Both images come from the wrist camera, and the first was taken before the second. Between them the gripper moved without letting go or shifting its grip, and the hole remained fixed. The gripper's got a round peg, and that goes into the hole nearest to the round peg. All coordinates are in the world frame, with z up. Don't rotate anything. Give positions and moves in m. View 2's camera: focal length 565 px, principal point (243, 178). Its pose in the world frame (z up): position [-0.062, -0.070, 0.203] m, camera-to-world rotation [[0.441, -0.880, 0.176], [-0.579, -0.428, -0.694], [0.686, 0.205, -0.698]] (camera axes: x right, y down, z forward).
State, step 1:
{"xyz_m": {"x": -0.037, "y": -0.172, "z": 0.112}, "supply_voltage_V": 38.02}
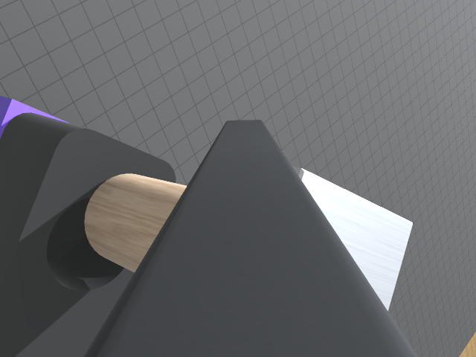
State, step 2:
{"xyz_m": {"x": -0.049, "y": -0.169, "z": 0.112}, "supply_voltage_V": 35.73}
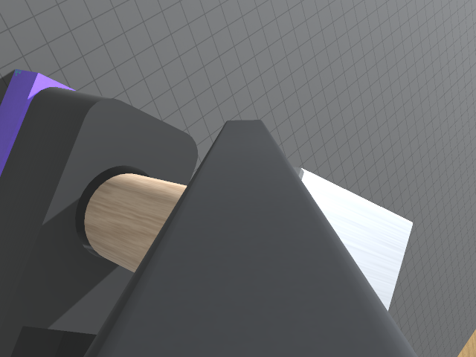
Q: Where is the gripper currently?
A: {"x": -0.049, "y": -0.169, "z": 0.112}
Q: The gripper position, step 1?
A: {"x": -0.037, "y": -0.172, "z": 0.112}
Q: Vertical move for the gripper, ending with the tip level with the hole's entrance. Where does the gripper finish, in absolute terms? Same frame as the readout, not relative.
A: {"x": -0.049, "y": -0.169, "z": 0.110}
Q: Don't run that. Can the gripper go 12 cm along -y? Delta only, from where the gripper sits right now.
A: {"x": 0.000, "y": -0.120, "z": 0.000}
